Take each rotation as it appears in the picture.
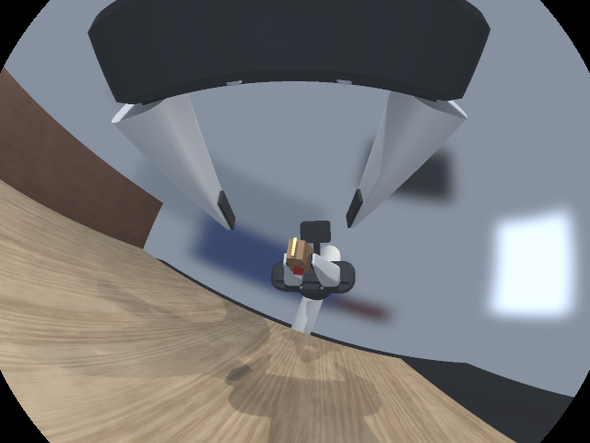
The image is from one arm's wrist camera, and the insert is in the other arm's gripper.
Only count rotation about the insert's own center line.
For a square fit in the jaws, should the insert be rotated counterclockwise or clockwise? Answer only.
counterclockwise
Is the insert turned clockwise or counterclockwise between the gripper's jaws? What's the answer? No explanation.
clockwise
